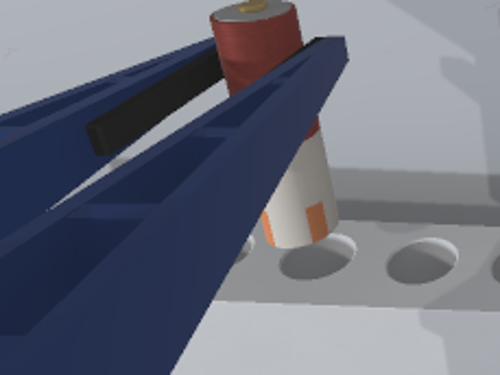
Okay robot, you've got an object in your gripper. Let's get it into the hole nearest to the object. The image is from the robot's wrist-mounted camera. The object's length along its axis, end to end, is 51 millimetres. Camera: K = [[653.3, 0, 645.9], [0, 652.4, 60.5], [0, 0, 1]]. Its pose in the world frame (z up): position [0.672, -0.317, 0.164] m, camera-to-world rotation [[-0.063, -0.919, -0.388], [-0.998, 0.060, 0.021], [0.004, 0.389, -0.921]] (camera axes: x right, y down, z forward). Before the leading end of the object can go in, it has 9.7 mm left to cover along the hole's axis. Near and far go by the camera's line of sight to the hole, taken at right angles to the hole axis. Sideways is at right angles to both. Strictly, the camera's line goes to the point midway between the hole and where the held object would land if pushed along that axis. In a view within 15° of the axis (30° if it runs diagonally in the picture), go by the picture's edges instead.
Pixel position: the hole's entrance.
[318, 255]
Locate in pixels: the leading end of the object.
[303, 228]
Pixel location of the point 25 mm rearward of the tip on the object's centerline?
[280, 127]
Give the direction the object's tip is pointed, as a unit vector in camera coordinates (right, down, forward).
[-0.01, 0.92, 0.38]
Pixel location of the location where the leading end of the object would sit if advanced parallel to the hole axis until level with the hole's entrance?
[310, 264]
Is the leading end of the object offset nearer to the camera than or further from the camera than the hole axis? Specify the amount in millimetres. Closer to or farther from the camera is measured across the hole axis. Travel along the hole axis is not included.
2.2 mm nearer
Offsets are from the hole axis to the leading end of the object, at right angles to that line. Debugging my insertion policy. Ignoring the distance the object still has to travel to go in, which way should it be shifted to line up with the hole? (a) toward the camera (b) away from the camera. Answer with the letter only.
b
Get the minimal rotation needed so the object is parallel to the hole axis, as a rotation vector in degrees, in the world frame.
[0, 0, -3]
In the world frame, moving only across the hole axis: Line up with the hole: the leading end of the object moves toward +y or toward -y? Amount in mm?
0.5 mm -y
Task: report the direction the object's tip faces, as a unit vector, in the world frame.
[-1.00, 0.07, 0.01]
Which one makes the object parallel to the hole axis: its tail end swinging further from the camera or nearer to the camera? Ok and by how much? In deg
1.7 deg nearer
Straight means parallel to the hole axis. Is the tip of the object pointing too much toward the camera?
Yes
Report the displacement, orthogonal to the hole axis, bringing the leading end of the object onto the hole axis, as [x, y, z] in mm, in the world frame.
[-0.1, -0.5, -2.9]
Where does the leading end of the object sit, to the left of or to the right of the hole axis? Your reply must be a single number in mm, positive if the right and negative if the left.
-1.9
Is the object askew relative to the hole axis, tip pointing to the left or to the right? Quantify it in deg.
2.0 deg right
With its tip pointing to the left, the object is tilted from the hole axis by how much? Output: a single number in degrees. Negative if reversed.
-2.0
